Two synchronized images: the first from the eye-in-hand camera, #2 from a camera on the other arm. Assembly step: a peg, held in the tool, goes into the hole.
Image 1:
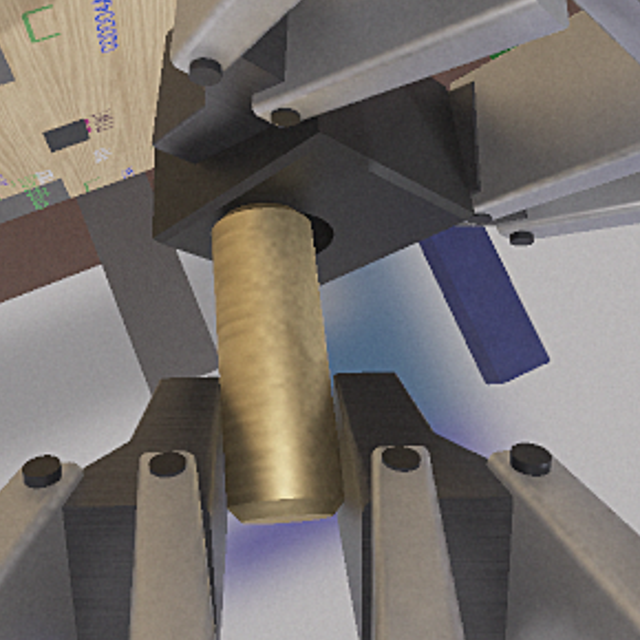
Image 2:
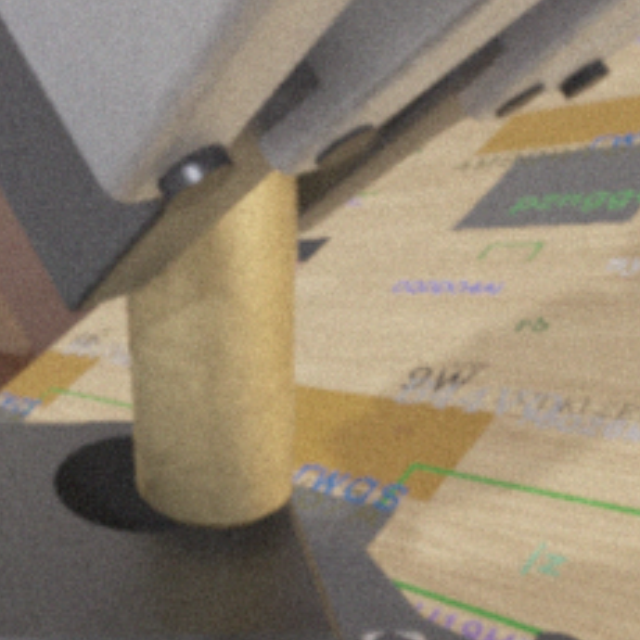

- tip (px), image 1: (260, 220)
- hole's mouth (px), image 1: (276, 239)
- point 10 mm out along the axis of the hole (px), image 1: (279, 289)
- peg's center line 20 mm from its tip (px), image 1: (270, 331)
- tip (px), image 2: (214, 493)
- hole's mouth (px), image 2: (143, 479)
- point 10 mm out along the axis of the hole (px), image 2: (143, 403)
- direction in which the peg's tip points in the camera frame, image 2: [0.08, 0.92, 0.37]
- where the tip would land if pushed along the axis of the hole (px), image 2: (214, 497)
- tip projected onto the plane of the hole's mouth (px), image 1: (260, 218)
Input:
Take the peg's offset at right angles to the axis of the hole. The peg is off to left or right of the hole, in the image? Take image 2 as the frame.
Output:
Right
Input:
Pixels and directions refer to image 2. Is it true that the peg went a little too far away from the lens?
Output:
No
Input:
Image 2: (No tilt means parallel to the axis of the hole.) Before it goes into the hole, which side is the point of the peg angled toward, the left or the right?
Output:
It's angled toward the right.
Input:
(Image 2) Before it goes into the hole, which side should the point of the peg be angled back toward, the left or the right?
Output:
It should be angled back toward the left.
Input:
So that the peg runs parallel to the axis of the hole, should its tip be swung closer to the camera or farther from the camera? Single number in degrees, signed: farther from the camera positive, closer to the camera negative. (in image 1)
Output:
2
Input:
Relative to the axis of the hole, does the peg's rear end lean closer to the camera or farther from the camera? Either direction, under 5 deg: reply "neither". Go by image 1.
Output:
neither
